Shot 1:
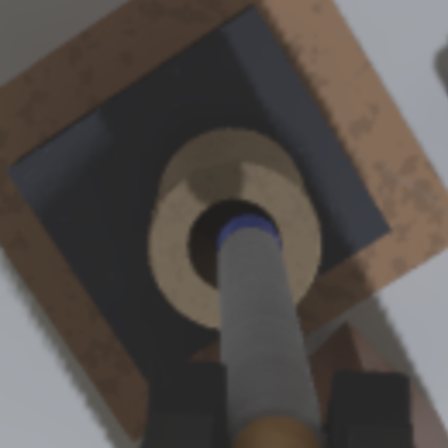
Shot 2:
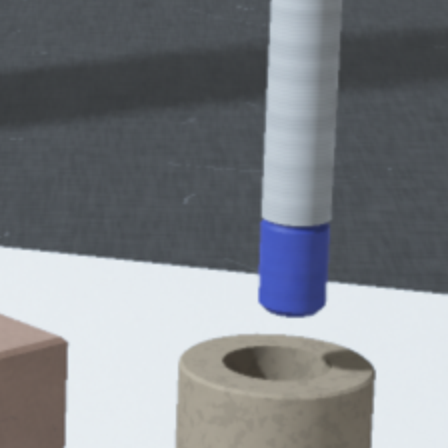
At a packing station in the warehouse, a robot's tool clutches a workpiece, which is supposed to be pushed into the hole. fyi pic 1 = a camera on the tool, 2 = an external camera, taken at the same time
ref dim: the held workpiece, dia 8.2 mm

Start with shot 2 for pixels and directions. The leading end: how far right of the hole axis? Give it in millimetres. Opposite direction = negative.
+1.5

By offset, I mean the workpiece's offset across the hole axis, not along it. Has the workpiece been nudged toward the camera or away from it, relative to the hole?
Toward it

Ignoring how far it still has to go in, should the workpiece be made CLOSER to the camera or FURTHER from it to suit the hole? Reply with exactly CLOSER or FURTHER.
FURTHER

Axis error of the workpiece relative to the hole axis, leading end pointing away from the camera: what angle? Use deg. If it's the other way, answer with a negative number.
0
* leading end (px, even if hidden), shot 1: (248, 244)
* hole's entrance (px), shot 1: (234, 246)
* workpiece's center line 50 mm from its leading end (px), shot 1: (258, 320)
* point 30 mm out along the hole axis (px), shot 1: (237, 285)
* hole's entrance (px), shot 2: (276, 363)
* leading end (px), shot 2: (291, 310)
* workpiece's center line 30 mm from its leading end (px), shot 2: (303, 67)
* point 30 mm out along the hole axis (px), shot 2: (288, 124)
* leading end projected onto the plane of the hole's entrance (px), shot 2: (288, 368)
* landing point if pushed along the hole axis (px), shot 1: (247, 236)
